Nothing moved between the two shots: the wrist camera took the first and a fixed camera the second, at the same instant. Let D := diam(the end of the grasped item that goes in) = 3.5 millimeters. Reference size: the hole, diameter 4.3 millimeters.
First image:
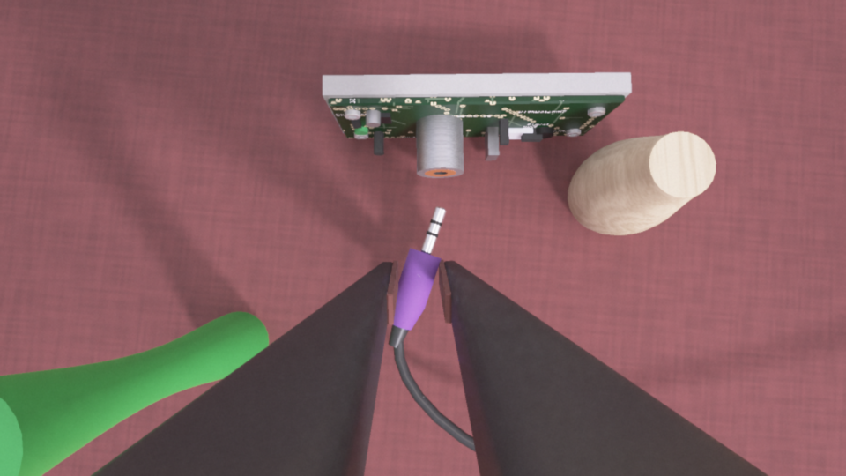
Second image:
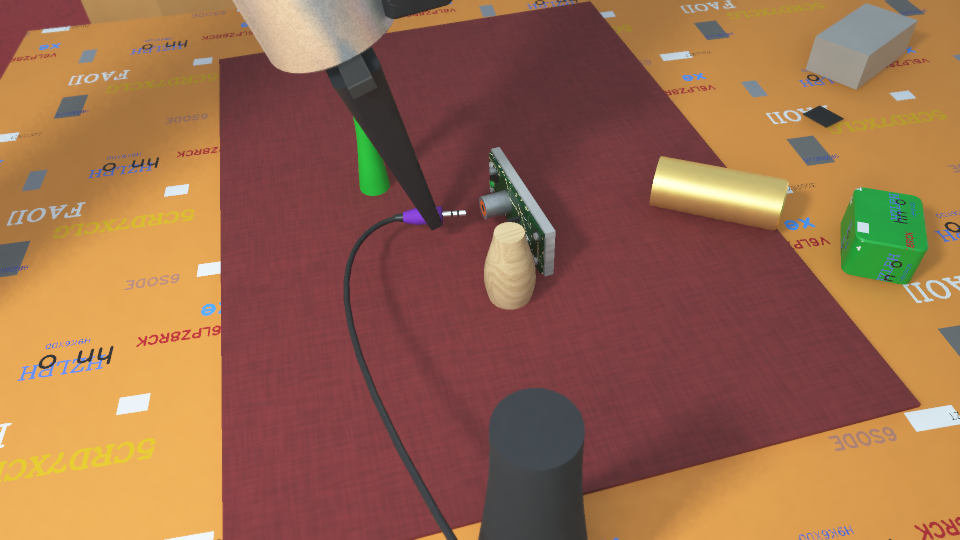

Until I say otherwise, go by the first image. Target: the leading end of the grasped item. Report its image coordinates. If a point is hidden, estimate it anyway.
(441, 207)
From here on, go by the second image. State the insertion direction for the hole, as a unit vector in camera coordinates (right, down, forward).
[0.94, -0.27, 0.22]
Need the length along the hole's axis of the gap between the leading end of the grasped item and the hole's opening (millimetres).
10.2 mm
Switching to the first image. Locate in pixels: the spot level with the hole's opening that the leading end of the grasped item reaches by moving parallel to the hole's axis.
(440, 173)
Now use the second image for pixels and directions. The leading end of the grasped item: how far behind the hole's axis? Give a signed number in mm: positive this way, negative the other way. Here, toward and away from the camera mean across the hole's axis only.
0.0
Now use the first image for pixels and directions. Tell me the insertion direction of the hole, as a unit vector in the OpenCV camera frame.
[-0.02, -1.00, 0.07]
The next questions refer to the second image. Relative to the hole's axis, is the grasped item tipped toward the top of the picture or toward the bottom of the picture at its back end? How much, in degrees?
Up, 11 degrees
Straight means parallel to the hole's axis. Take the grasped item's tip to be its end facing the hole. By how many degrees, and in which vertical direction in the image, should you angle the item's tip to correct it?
11° up
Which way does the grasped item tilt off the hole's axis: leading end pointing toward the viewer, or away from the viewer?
Toward
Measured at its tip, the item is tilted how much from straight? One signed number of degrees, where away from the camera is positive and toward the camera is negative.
-17°
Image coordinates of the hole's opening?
(483, 208)
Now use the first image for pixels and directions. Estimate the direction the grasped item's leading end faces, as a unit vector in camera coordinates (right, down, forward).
[0.32, -0.95, 0.02]
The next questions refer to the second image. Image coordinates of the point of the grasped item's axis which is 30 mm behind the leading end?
(414, 216)
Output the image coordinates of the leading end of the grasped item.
(466, 212)
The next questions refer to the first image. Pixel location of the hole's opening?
(440, 173)
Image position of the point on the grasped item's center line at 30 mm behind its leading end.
(407, 305)
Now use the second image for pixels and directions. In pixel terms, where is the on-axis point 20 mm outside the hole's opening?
(450, 217)
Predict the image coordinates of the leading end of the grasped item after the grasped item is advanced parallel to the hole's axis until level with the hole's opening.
(483, 208)
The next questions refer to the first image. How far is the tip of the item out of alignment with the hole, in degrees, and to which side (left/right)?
20 degrees, right
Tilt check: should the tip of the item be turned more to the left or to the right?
left
